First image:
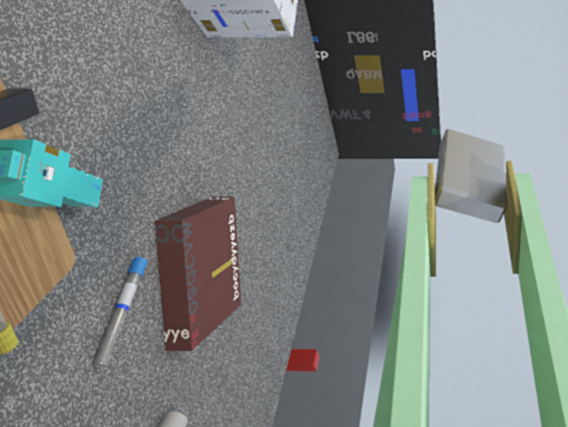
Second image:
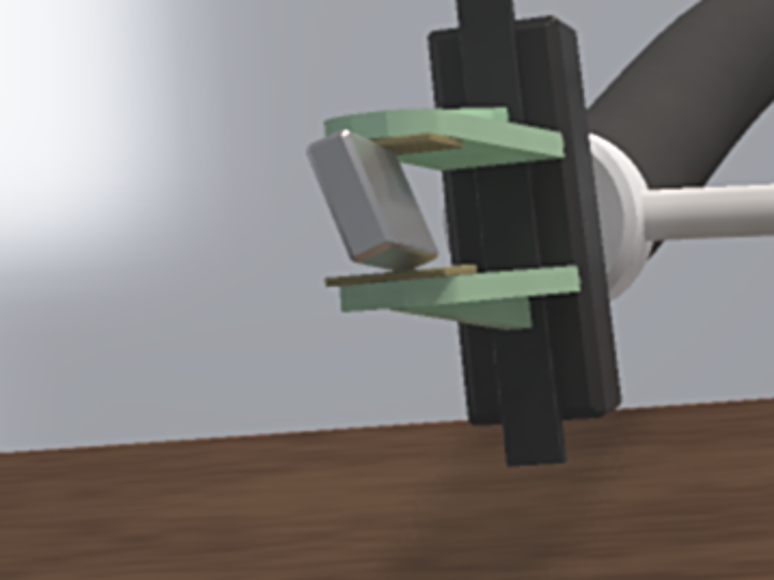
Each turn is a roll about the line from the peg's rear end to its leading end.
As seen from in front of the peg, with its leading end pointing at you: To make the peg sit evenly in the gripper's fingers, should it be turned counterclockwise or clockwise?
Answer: Clockwise
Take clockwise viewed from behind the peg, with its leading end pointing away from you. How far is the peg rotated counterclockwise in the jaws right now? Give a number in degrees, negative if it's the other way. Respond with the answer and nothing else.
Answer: -19
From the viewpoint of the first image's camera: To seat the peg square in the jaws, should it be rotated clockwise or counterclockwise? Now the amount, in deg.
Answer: 19° counterclockwise
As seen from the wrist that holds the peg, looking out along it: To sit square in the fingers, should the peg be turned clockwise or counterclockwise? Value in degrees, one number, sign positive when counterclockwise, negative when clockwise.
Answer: 19
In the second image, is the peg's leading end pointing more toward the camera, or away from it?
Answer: Toward
